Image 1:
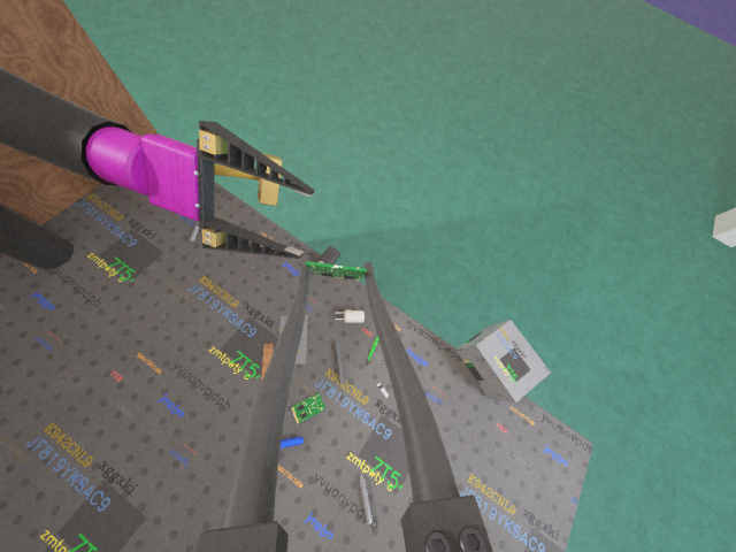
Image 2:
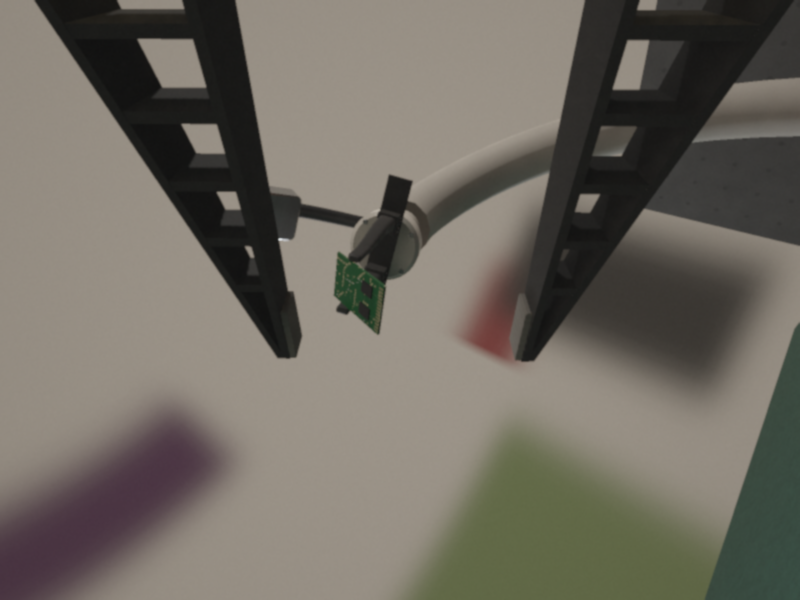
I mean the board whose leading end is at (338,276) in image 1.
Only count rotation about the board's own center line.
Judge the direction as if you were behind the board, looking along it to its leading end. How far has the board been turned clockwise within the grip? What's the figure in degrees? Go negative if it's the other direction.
9
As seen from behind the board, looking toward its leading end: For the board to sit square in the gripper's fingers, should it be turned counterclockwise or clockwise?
counterclockwise
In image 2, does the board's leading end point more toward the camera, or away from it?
toward
